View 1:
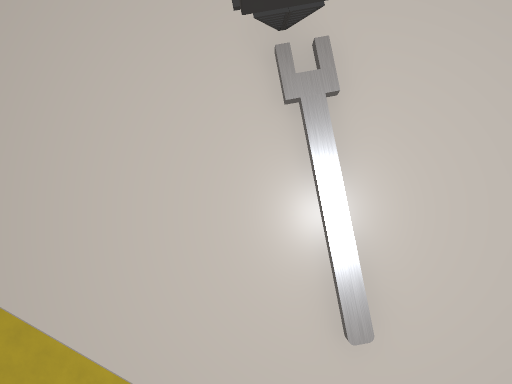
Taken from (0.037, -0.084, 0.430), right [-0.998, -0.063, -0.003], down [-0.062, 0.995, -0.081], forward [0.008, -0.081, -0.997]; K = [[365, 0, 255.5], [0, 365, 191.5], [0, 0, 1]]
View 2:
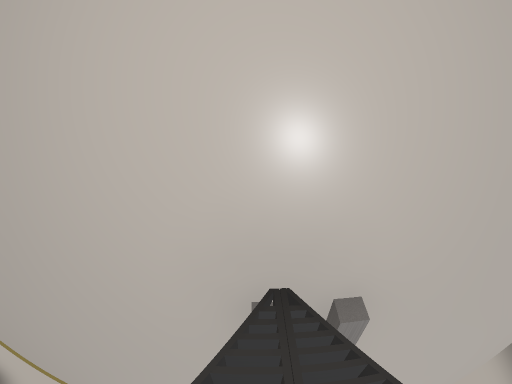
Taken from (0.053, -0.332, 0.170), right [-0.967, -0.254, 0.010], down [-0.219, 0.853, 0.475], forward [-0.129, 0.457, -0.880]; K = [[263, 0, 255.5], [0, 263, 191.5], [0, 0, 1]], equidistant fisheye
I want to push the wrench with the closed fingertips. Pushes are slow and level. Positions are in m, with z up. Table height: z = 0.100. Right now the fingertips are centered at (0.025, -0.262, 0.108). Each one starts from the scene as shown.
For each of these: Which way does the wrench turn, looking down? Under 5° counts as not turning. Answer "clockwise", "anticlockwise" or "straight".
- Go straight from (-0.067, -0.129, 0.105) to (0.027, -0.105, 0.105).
clockwise
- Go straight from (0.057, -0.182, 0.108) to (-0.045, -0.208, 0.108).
clockwise
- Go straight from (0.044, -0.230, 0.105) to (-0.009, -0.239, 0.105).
clockwise
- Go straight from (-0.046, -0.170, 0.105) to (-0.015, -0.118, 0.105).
straight
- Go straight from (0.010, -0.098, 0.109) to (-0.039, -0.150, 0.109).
straight
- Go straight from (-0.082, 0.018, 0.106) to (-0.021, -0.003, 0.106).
clockwise
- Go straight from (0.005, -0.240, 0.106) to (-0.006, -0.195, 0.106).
straight
